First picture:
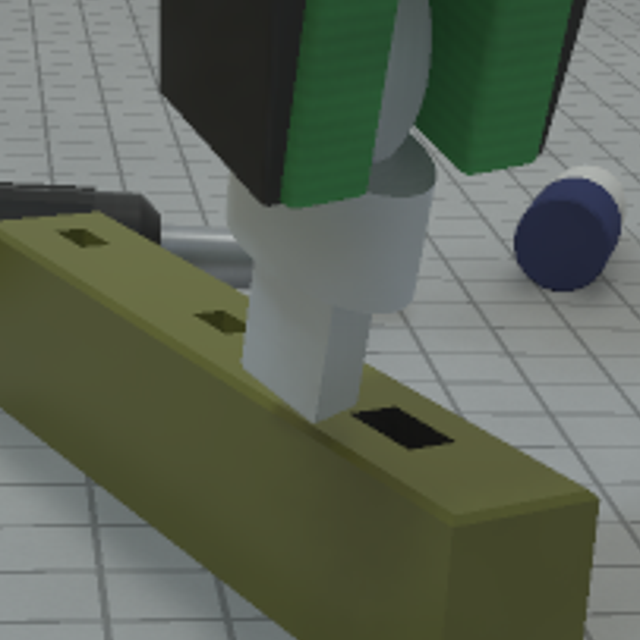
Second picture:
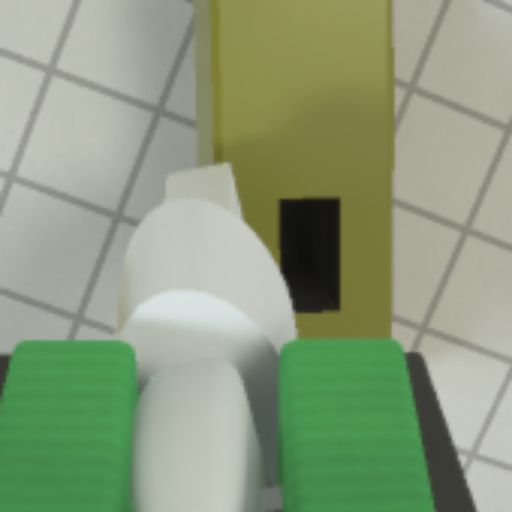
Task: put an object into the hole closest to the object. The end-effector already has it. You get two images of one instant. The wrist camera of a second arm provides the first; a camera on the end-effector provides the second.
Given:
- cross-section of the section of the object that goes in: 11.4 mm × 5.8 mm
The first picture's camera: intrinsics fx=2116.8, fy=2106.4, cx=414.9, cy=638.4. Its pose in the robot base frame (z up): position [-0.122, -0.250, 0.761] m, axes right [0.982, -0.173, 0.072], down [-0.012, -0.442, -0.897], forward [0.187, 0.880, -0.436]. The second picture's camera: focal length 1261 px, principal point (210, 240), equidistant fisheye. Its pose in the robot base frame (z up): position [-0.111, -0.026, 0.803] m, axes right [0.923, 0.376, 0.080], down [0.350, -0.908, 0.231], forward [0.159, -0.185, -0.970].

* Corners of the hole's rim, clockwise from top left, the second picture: (278, 198), (339, 196), (339, 311), (280, 314)
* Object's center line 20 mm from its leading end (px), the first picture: (322, 222)
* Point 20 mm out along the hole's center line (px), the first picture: (415, 240)
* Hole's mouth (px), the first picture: (401, 427)
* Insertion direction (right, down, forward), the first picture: [-0.07, 0.90, 0.44]
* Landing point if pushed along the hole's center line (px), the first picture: (296, 424)

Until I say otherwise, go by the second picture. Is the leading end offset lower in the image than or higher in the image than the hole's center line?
Higher

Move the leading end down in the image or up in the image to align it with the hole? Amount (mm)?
Down, 4.8 mm
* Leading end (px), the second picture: (212, 218)
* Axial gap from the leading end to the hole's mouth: 4.1 mm
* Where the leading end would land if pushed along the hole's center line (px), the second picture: (208, 209)

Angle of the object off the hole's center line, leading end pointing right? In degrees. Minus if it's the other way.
+5

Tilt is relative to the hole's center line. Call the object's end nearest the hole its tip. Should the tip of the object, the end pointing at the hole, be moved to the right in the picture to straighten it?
No
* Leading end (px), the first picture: (298, 387)
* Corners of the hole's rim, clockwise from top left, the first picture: (348, 413), (395, 406), (457, 442), (408, 450)

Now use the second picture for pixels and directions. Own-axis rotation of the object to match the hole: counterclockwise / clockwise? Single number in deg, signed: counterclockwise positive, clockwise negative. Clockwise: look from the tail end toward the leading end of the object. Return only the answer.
-12

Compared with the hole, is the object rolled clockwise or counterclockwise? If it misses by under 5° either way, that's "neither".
Counterclockwise
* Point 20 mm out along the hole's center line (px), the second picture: (347, 314)

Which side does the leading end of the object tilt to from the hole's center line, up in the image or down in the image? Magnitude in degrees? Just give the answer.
Up, 18°

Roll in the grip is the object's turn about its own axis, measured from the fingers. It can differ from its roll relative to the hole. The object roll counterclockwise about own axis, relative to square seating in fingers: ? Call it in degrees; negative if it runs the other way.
+12
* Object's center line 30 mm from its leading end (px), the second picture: (209, 423)
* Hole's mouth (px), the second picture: (309, 256)
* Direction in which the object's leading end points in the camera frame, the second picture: [0.01, -0.51, 0.86]
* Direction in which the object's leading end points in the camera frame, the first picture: [-0.16, 0.72, 0.68]

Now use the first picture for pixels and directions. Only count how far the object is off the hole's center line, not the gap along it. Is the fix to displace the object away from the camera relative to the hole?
Yes

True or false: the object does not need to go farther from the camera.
False

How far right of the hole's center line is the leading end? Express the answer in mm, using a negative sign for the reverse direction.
-11.0

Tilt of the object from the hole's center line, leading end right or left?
Left

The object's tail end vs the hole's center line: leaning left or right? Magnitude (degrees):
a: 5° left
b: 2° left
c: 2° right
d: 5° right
d
